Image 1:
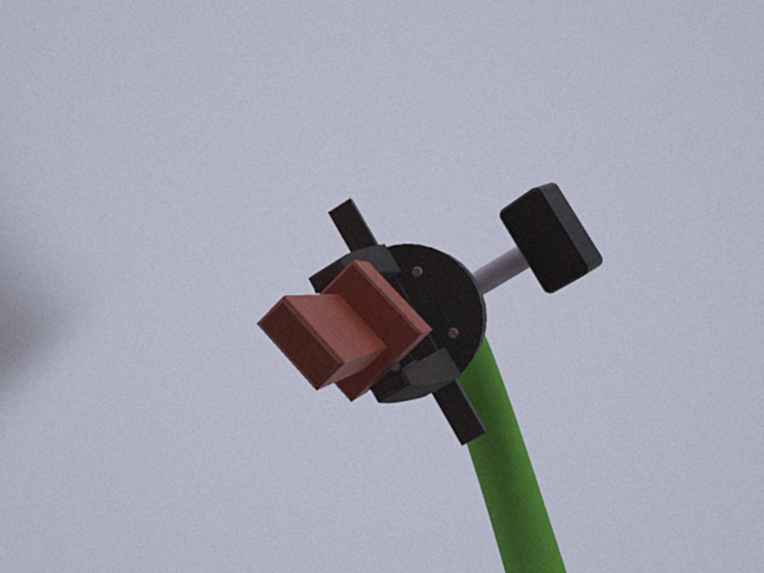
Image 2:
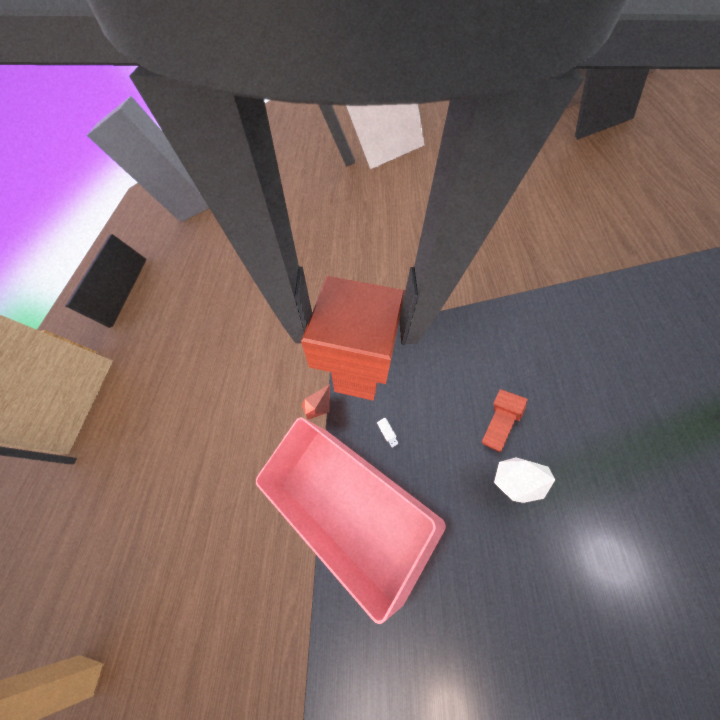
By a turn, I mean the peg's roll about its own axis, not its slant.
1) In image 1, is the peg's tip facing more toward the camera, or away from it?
toward

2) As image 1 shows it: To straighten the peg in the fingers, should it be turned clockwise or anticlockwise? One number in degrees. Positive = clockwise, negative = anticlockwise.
13

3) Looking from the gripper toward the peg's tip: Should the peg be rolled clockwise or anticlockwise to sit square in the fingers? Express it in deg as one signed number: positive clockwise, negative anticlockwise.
-13
